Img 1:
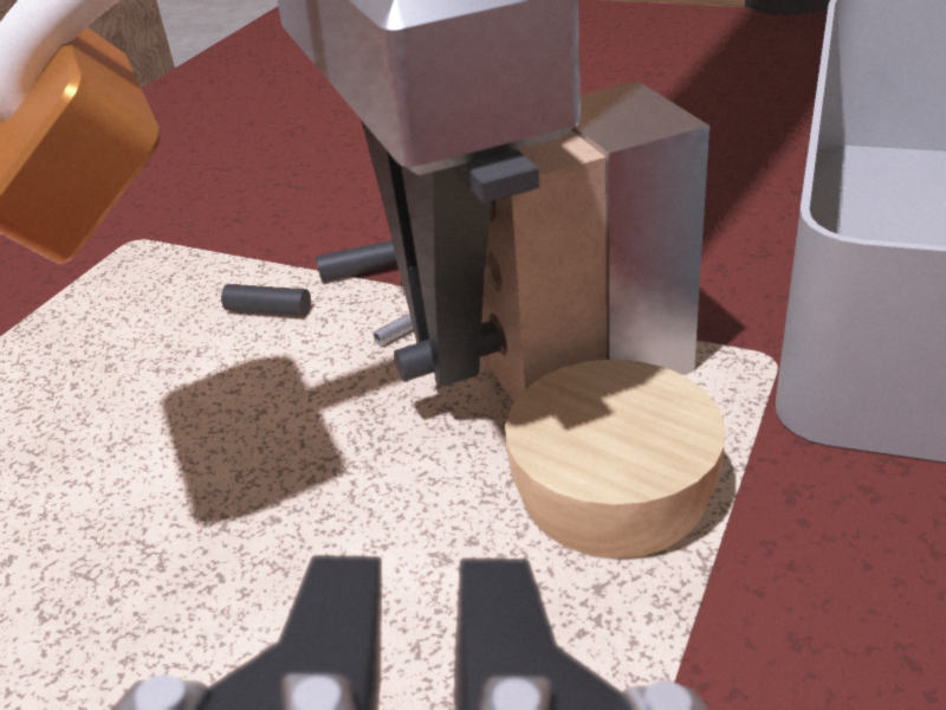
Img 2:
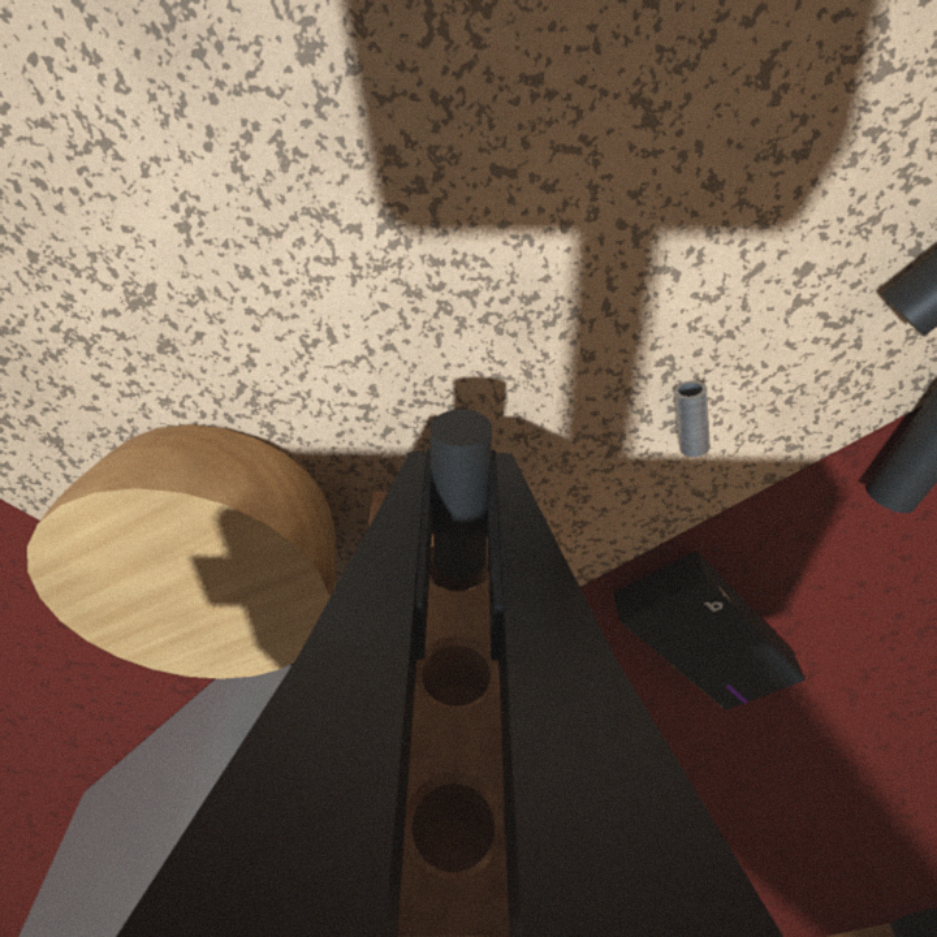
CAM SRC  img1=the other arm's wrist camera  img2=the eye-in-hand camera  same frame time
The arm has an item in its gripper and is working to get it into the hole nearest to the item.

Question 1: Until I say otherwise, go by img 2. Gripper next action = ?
It's lined up and straight, so slide it straight in.
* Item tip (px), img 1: [494, 335]
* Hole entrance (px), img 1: [498, 334]
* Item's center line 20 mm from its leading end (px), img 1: [440, 352]
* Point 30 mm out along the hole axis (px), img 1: [416, 360]
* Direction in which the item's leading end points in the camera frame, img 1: [0.92, -0.30, 0.26]
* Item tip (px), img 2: [459, 558]
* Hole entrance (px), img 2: [458, 563]
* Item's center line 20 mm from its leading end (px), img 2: [460, 489]
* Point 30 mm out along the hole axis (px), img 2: [459, 454]
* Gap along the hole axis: 1.1 mm
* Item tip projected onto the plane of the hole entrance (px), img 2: [459, 562]
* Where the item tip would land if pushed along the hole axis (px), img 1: [497, 334]
